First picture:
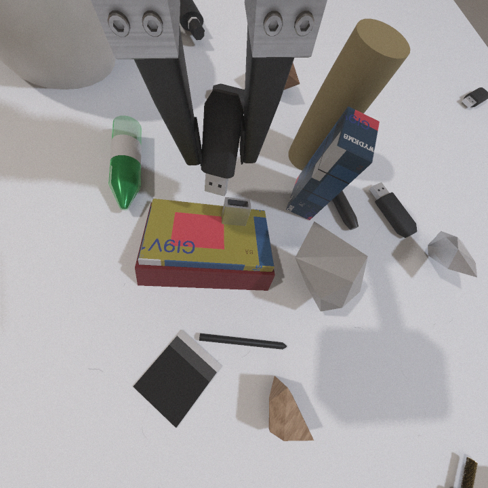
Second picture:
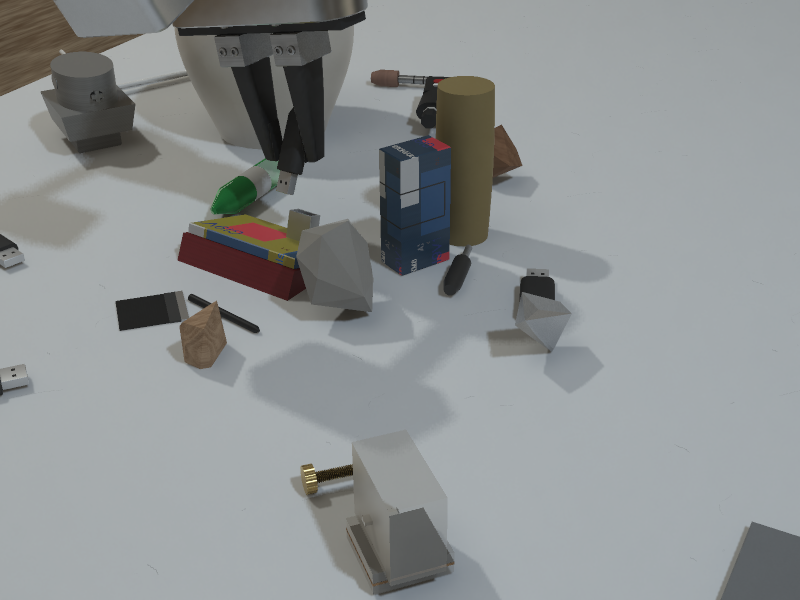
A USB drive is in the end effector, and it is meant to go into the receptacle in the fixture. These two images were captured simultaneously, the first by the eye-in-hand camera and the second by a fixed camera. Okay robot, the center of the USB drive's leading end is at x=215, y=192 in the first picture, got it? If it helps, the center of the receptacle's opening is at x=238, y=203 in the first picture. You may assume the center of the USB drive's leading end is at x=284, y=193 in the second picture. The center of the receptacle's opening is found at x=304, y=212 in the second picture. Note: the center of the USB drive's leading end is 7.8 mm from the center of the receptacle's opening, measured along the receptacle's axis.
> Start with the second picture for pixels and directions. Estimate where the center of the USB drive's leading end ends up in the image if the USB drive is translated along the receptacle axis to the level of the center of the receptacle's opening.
x=282, y=206

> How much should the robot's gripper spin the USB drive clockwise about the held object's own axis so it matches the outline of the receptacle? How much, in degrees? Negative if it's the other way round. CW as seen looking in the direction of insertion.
-19

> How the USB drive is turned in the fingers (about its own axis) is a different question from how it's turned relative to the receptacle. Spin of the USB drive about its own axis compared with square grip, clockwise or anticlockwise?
Clockwise

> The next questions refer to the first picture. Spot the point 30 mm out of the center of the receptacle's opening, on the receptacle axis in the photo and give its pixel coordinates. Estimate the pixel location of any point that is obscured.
x=249, y=160

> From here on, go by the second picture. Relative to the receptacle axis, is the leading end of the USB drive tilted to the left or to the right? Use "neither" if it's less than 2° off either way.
Left

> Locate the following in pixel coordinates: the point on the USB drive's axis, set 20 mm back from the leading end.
x=292, y=158

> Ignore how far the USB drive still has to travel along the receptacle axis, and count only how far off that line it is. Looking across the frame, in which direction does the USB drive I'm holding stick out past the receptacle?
To the left.

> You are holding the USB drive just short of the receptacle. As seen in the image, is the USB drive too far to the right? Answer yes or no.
No

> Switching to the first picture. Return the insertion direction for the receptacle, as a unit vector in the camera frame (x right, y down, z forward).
[-0.20, 0.61, 0.77]

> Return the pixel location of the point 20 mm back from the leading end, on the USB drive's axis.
x=219, y=158

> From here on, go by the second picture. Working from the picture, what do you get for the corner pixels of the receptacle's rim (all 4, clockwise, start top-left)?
x=293, y=210, x=298, y=209, x=316, y=215, x=310, y=216

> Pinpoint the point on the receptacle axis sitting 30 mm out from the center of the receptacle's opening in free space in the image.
x=311, y=159

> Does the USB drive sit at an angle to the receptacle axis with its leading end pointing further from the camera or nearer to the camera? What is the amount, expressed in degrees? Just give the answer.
9° nearer

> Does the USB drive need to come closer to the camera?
Yes.

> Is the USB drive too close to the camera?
No.

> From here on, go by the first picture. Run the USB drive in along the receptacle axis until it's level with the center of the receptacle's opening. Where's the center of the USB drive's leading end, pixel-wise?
x=214, y=202
